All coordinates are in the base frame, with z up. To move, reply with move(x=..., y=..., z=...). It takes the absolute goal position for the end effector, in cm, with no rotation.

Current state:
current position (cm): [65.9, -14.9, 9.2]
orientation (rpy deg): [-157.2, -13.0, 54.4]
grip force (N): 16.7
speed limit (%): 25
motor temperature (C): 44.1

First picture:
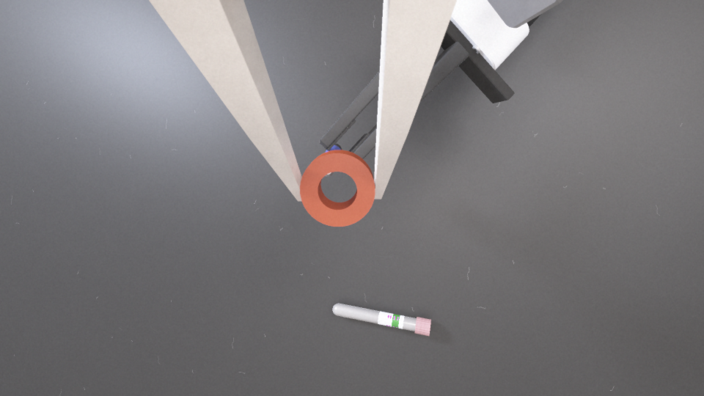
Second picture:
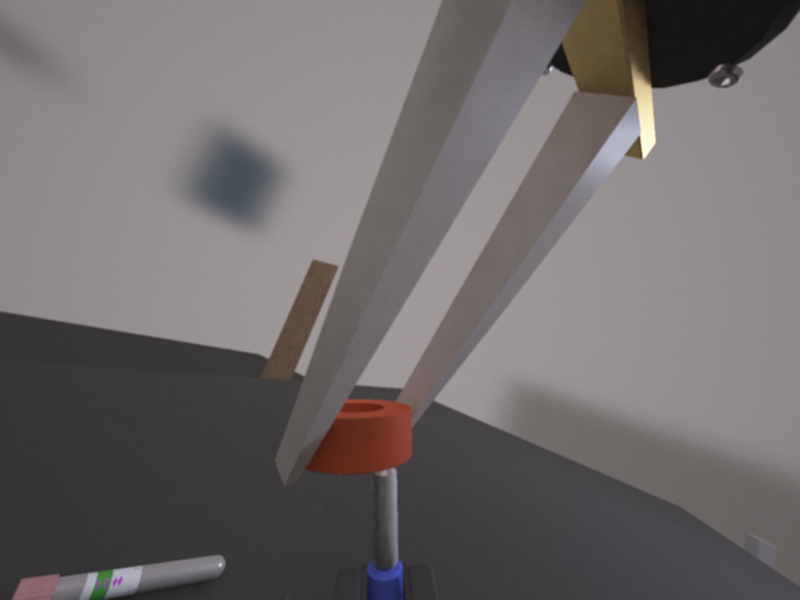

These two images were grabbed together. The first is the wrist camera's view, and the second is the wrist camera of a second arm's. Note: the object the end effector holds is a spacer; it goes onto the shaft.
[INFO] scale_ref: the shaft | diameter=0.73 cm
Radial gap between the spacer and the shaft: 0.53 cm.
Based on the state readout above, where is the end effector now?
[65.9, -14.9, 9.2]

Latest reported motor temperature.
44.1 C
